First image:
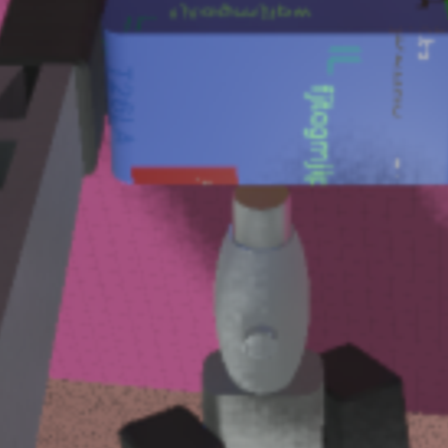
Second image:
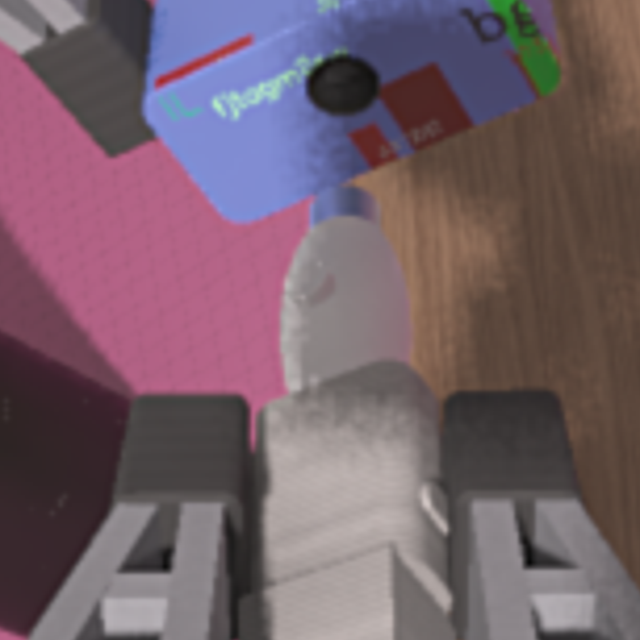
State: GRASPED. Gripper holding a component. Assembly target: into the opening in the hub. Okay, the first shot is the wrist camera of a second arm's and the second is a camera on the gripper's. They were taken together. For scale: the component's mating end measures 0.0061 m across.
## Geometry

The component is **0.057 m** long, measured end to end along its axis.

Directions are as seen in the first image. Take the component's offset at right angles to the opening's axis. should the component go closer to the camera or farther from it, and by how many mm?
closer to the camera, 5 mm

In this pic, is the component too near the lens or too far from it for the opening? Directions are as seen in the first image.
Too far
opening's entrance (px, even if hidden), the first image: (288, 144)
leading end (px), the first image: (261, 193)
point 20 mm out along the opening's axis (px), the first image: (288, 306)
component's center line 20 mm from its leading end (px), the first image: (262, 344)
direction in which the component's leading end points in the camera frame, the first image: [0.00, -0.89, -0.45]
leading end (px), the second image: (344, 211)
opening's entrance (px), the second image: (342, 86)
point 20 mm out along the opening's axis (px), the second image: (345, 238)
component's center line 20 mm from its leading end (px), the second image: (346, 377)
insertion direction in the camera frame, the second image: [-0.01, -0.73, 0.68]
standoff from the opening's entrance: 10 mm
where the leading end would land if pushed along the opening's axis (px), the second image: (343, 141)
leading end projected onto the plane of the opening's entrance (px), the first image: (260, 115)

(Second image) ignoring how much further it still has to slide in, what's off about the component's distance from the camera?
it's too far

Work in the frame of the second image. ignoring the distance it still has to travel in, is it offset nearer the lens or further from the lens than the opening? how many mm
further from the lens, 6 mm
